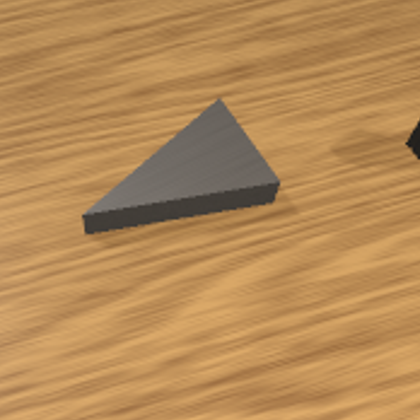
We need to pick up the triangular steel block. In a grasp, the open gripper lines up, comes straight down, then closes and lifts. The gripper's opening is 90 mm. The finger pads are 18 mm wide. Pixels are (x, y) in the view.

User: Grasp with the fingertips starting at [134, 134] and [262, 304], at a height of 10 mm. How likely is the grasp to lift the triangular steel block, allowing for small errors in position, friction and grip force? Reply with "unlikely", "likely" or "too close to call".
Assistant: likely
